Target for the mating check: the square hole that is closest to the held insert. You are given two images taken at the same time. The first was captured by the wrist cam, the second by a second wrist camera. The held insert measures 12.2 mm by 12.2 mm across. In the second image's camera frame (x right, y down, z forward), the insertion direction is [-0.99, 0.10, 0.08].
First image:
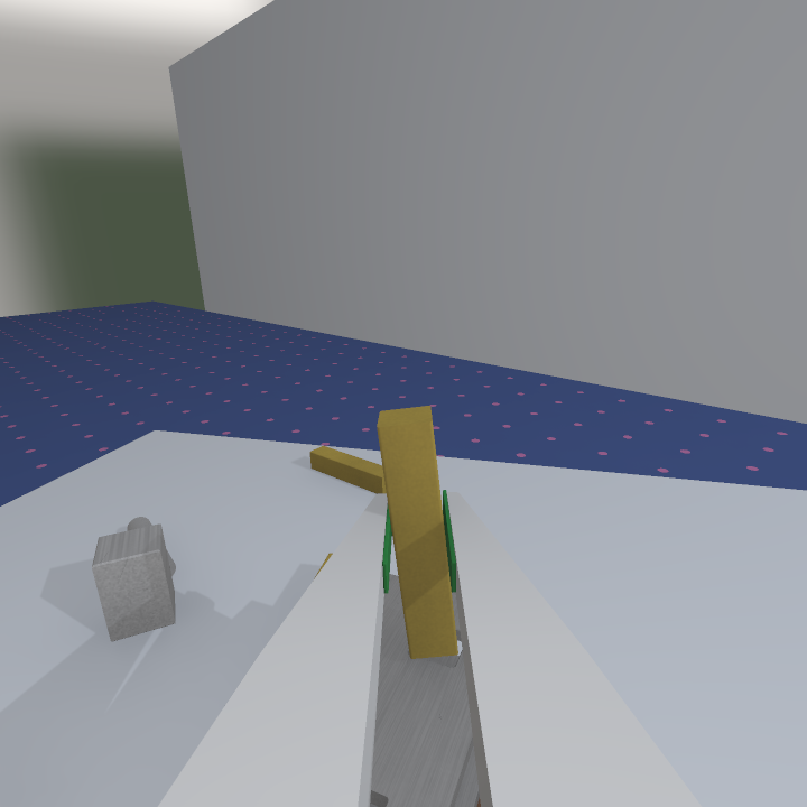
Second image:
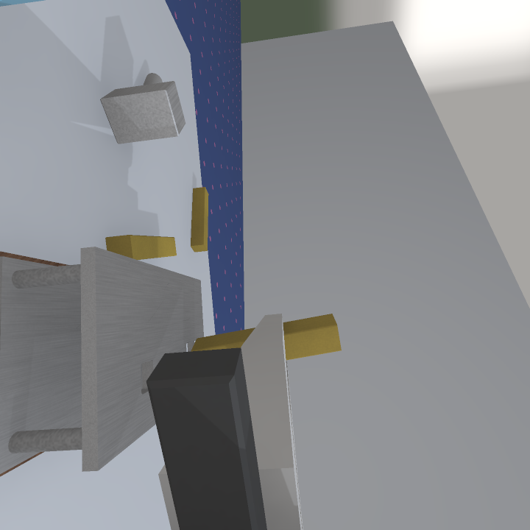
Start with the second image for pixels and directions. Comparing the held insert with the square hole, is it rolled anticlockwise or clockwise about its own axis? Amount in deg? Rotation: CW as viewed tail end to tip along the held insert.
22° anticlockwise
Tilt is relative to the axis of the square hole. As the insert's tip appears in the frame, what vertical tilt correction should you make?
Tip tilted up
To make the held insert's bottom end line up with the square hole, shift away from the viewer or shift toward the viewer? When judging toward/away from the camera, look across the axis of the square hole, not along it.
Away
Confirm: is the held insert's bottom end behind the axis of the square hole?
No
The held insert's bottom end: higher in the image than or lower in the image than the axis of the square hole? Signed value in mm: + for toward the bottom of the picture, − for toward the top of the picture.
0.0
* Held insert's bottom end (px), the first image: (433, 639)
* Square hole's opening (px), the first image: (438, 642)
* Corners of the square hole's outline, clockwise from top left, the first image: (424, 620), (468, 632), (454, 667), (406, 653)
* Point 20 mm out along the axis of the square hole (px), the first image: (437, 579)
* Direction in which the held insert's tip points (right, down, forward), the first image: [0.12, 0.95, 0.28]
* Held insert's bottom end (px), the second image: (197, 356)
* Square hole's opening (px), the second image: (191, 356)
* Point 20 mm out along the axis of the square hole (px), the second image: (235, 353)
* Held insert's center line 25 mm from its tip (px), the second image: (253, 346)
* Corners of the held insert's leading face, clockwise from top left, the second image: (197, 337), (203, 361), (198, 376), (190, 351)
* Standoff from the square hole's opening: 3.6 mm
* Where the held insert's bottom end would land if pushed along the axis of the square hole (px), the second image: (189, 357)
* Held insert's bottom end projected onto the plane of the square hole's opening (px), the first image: (433, 650)
